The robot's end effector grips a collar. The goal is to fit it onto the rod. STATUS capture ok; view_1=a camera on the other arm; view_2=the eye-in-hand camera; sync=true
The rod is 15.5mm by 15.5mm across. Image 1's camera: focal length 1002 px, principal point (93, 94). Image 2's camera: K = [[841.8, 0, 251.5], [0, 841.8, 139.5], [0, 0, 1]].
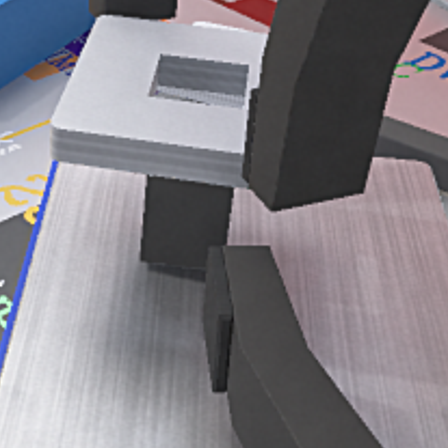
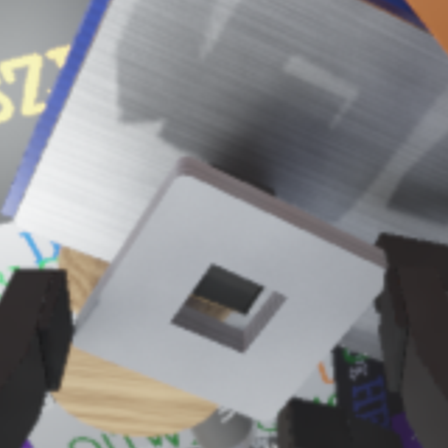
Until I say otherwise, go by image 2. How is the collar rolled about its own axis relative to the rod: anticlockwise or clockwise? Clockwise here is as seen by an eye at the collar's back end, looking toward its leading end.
clockwise

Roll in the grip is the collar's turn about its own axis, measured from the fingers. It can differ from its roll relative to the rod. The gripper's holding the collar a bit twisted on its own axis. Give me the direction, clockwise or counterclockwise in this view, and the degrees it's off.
Clockwise, 31.0°

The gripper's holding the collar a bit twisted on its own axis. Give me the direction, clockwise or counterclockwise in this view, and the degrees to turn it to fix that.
Counterclockwise, 31.0°

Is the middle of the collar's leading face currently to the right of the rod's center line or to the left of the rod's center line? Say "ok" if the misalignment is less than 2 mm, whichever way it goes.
ok

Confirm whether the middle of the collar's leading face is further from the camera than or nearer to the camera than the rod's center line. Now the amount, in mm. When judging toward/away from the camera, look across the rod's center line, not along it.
0 mm

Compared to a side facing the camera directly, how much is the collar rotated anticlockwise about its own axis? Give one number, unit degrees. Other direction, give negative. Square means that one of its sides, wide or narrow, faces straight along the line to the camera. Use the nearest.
-30.7
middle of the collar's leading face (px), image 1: (196, 112)
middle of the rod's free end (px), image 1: (195, 120)
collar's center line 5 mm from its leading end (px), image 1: (199, 88)
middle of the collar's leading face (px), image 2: (228, 287)
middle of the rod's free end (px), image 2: (228, 281)
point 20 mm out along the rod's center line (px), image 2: (229, 356)
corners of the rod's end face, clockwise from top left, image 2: (214, 248), (270, 270), (242, 313), (187, 293)
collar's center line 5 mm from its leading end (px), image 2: (228, 304)
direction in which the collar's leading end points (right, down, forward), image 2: [-0.03, -0.50, 0.87]
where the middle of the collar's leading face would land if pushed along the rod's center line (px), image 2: (228, 281)
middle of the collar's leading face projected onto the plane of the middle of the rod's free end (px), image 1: (195, 120)
